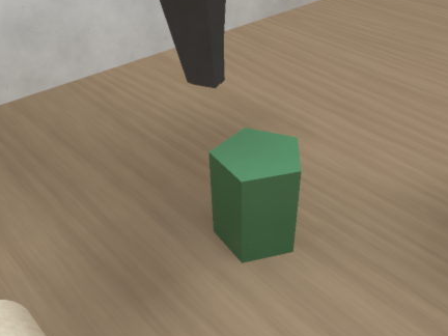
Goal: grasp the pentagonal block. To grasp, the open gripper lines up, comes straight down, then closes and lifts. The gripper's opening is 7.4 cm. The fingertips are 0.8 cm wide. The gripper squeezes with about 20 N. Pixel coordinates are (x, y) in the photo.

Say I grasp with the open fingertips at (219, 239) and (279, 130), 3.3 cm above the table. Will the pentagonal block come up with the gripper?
Yes.
